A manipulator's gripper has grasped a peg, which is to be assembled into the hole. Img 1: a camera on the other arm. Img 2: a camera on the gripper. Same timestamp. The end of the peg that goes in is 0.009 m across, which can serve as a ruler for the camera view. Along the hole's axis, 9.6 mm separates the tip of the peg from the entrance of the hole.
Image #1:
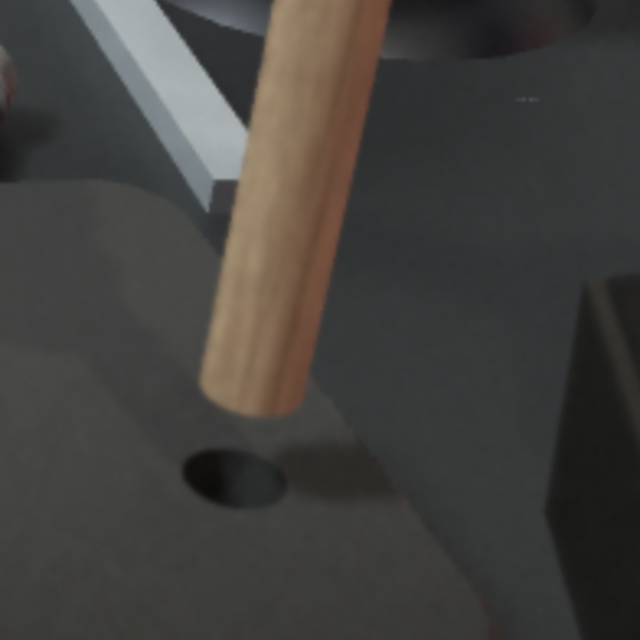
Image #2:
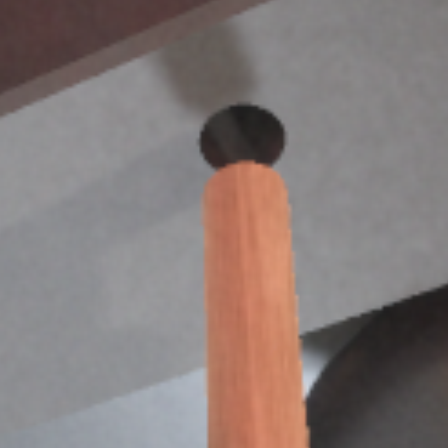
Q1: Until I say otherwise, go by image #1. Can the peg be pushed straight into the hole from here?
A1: Yes. It's lined up and straight, so guide it straight in.
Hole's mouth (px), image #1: (234, 478)
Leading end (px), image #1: (251, 388)
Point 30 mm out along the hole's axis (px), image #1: (296, 182)
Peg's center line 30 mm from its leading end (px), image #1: (315, 78)
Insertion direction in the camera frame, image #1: [-0.10, 0.85, 0.52]
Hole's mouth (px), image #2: (242, 141)
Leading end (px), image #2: (244, 197)
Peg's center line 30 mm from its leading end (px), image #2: (255, 401)
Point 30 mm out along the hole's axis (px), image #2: (251, 328)
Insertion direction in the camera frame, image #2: [0.00, -0.77, 0.64]
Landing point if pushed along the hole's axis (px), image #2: (242, 142)
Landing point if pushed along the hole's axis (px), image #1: (233, 478)
